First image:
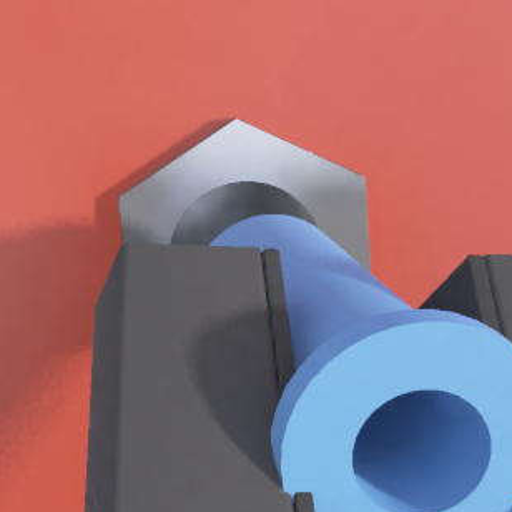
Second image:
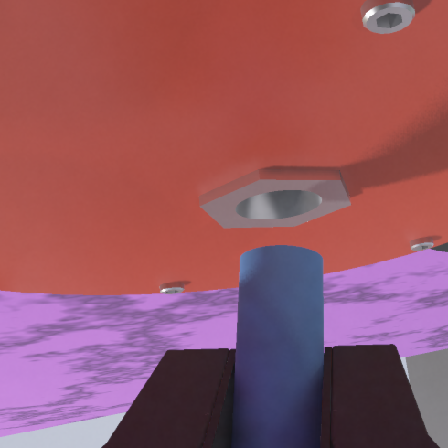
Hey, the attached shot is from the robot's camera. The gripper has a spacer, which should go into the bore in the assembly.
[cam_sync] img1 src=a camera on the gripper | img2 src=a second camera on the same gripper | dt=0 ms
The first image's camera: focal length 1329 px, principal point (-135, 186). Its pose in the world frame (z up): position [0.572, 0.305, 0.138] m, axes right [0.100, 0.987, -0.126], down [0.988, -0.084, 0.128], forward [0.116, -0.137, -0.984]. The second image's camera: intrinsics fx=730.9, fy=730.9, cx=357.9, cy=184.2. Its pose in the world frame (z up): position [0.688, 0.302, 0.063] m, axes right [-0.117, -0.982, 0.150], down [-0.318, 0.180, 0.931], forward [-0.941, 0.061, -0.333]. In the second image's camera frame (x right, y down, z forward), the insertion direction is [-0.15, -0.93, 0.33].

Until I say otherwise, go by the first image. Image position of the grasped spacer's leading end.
(268, 286)
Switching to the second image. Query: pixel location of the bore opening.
(278, 205)
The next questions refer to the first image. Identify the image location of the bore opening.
(245, 255)
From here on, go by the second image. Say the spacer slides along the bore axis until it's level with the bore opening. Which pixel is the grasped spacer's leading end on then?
(275, 204)
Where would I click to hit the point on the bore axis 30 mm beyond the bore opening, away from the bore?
(306, 430)
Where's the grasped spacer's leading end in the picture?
(281, 260)
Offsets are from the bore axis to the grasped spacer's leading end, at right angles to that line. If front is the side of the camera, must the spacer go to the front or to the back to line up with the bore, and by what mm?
To the back, 0.8 mm.
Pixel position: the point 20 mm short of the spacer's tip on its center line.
(278, 414)
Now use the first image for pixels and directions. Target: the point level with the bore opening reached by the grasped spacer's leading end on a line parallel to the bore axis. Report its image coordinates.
(250, 265)
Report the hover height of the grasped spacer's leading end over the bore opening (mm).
8.0 mm
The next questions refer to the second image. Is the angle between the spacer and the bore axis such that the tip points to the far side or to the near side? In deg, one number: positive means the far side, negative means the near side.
6
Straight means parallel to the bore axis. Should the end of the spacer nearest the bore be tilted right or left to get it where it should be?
left
